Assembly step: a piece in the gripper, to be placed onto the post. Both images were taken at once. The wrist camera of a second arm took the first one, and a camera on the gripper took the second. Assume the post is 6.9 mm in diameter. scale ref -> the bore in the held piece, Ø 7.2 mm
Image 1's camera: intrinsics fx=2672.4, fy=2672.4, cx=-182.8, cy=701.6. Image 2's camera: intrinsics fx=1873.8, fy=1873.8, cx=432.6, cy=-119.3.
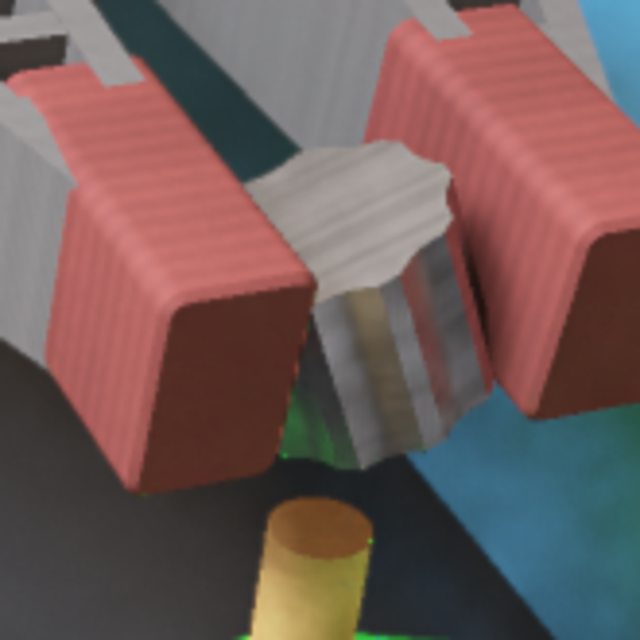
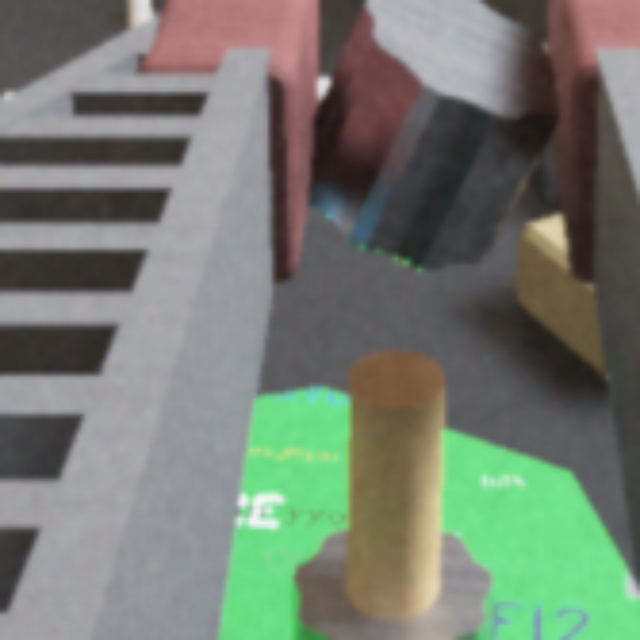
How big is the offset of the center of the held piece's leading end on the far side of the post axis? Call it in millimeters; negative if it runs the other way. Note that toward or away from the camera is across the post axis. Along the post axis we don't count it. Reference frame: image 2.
2.9

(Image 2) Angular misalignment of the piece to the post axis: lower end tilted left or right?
left

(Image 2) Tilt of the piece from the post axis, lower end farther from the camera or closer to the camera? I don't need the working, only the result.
farther

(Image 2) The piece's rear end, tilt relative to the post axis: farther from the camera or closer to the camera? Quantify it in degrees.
closer, 4 deg
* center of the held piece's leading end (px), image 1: (375, 387)
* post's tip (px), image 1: (320, 528)
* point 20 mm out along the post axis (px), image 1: (363, 266)
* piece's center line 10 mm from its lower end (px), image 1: (338, 264)
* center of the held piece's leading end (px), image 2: (394, 200)
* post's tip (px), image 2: (396, 378)
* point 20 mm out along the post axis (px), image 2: (401, 128)
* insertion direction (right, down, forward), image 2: [-0.02, 0.94, 0.35]
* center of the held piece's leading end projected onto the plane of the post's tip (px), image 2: (391, 355)
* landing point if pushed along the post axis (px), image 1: (346, 551)

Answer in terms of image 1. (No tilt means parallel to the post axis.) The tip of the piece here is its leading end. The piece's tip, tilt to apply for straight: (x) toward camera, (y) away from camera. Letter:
x
